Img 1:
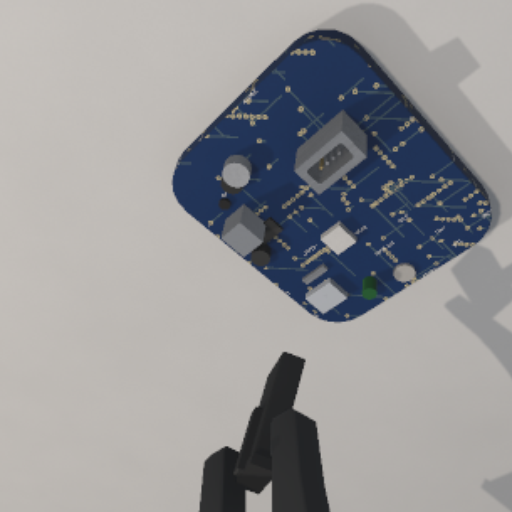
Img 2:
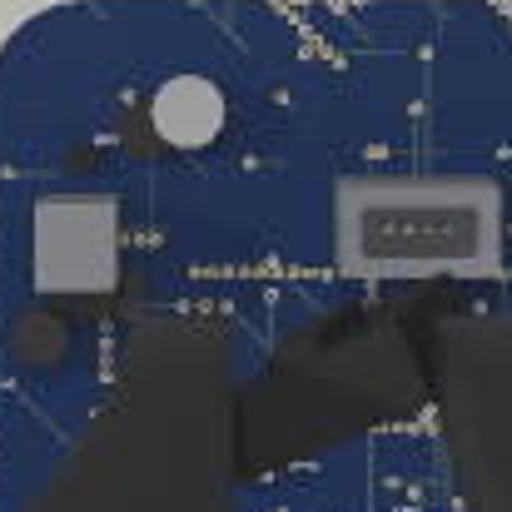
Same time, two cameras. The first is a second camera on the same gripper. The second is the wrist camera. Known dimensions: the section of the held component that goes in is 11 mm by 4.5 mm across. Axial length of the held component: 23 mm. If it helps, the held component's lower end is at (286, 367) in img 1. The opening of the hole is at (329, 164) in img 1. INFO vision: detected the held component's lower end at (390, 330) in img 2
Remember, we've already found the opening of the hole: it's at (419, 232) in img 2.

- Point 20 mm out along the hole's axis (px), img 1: (326, 211)
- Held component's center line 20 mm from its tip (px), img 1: (259, 462)
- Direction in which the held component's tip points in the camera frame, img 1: [0.25, -0.84, 0.49]
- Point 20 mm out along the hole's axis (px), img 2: (436, 258)
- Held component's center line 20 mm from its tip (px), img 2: (328, 393)
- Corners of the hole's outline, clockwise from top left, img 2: (361, 206), (478, 206), (478, 258), (360, 258)
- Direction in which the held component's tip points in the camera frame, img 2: [0.26, -0.05, 0.96]
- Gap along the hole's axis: 64.9 mm
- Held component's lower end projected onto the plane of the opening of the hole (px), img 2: (349, 223)
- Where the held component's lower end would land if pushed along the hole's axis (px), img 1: (307, 178)
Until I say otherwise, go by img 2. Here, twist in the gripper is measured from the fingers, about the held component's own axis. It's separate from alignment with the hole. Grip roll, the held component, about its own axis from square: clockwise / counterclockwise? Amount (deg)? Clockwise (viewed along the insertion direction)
Counterclockwise, 26 degrees
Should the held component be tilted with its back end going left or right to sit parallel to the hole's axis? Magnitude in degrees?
Right, 14 degrees
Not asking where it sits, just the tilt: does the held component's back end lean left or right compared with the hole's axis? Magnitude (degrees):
Left, 14 degrees
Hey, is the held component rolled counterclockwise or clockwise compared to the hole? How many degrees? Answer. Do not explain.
Counterclockwise, 26 degrees
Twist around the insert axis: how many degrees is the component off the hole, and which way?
26°, counterclockwise
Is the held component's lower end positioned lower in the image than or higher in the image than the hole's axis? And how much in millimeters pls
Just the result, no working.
Higher, 0.9 mm
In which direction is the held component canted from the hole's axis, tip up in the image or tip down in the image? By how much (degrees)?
Up, 1 degree
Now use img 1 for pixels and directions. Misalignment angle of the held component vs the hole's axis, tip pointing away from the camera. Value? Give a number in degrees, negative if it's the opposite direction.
-11
